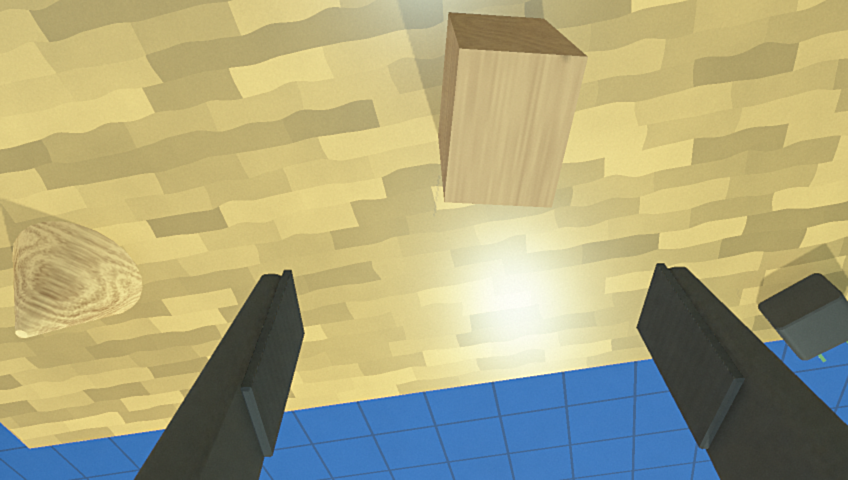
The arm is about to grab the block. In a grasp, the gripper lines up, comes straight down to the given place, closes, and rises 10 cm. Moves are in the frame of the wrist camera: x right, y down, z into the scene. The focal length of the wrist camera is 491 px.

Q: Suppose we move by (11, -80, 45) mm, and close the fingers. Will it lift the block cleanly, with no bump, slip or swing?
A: Yes

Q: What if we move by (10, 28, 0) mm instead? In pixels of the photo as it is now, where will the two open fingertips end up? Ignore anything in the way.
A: (349, 437) and (694, 431)
